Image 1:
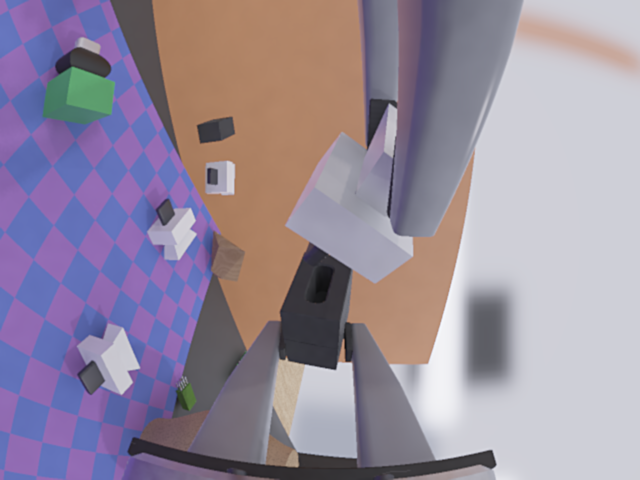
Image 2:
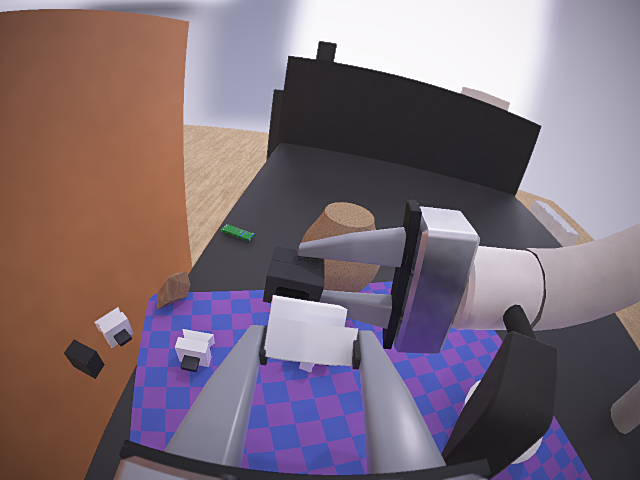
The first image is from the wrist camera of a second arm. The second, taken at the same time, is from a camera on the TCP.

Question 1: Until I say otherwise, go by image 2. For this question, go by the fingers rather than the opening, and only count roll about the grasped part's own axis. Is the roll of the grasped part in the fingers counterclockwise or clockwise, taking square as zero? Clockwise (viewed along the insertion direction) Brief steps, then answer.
Across its leading end, its midline runs from (283, 319) to (313, 323)
Square in the fingers, that would run from (283, 320) to (314, 321)
So it's rolled about 7° clockwise
Answer: clockwise

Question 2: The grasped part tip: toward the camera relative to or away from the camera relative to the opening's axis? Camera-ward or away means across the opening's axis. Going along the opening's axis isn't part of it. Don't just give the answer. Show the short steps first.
Image 2: leading end at (298, 321), opening at (292, 294)
Image 1: leading end at (315, 245), opening at (320, 282)
Let g be the gap along the axis, d the offset away from image 2's camera, and s the offset to the right in image 2
s ≈ 5.0 mm
In image 2 it looks 12.9 mm out along the axis: 0.63 g + 0.77 d - 0.02 s = 12.9
In image 1 it looks -1.3 mm across the axis (right is positive): -0.99 d - 0.13 s = -1.3
Solving: g = 19.8 mm, d = 0.7 mm
Answer: away

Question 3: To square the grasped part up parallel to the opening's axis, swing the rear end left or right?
left

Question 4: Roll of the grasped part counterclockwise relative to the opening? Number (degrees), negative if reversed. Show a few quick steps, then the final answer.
Across its leading end, its midline runs from (283, 319) to (313, 323)
Matched to the opening, that would run from (283, 318) to (313, 323)
So it's rolled about 1° counterclockwise
Answer: +1

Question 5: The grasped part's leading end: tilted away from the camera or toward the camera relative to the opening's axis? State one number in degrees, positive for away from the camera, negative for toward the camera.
+34

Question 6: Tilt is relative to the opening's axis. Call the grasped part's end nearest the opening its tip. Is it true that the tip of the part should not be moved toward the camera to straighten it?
No

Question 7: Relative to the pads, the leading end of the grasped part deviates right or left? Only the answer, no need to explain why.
left

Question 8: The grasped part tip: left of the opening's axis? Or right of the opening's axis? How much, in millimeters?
5.0 mm right

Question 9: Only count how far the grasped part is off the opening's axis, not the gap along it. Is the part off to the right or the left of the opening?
It's off to the right.
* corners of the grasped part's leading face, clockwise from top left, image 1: (315, 225), (327, 233), (315, 268), (302, 260)
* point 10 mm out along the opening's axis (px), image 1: (320, 260)
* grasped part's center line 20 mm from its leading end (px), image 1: (356, 202)
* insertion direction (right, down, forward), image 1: [0.00, 0.81, 0.59]
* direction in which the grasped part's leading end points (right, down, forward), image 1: [-0.53, 0.55, 0.65]
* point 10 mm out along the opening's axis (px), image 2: (290, 306)
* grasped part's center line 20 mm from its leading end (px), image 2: (303, 330)
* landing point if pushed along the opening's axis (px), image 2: (301, 296)
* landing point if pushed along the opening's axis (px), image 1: (316, 292)

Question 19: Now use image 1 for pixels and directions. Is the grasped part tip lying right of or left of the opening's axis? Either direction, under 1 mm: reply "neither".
left

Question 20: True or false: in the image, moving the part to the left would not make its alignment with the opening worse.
False

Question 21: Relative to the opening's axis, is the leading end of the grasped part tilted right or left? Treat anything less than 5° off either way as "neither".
left
